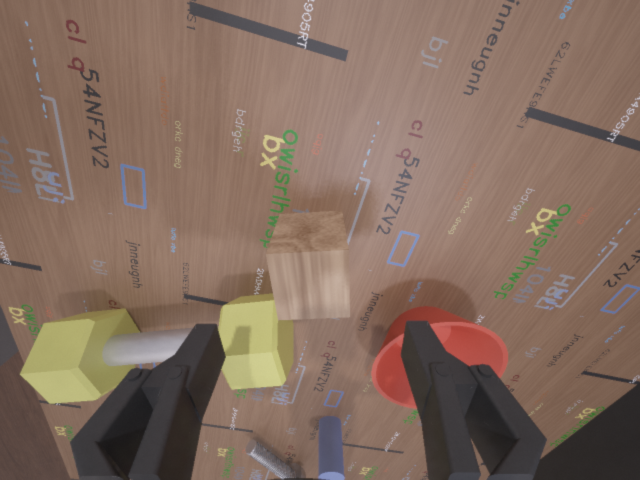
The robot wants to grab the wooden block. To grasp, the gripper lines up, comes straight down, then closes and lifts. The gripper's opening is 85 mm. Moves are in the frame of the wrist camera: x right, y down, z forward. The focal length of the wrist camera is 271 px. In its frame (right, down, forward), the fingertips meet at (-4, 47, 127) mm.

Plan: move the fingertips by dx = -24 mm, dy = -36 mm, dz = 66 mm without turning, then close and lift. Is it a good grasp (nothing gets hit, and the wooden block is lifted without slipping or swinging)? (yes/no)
no

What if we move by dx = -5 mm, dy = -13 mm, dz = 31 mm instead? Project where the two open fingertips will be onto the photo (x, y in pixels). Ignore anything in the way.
(232, 299) and (378, 297)

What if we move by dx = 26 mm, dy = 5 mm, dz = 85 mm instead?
(294, 307) and (403, 305)

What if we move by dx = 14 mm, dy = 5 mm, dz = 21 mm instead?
(262, 335) and (417, 333)
